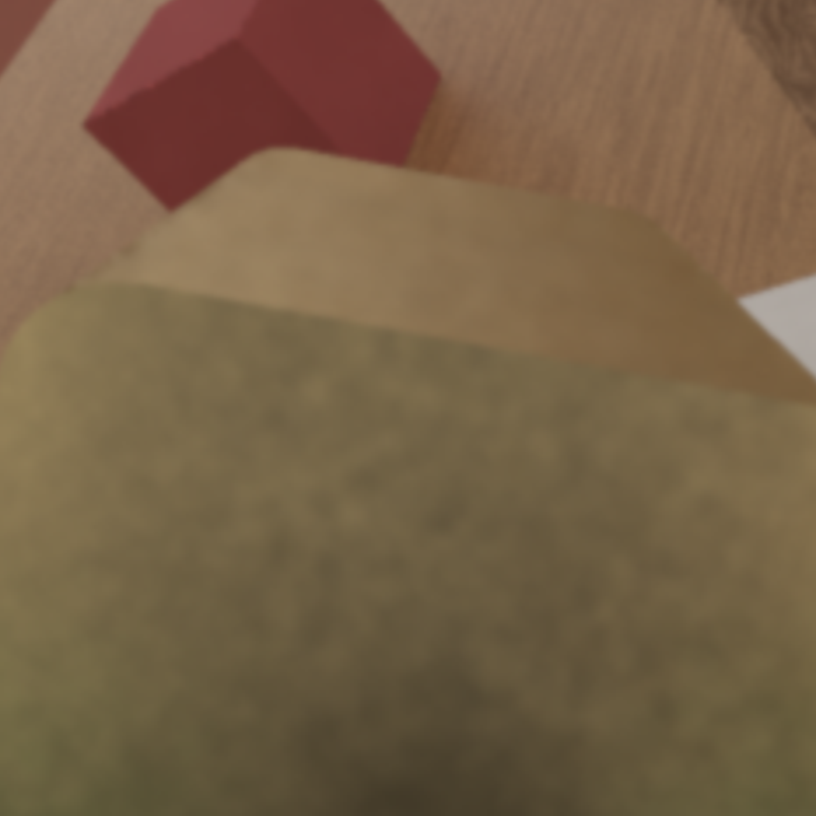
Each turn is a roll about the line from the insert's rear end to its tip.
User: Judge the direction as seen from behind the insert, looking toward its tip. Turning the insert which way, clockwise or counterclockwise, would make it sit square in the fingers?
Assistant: counterclockwise
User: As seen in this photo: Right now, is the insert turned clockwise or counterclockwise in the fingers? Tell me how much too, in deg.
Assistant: 10.2 deg clockwise
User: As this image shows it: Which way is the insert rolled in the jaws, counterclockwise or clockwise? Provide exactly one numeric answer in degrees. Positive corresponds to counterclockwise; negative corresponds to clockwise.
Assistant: -10.2
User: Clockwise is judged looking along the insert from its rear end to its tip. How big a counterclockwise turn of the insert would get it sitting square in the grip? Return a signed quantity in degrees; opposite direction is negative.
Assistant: 10.2
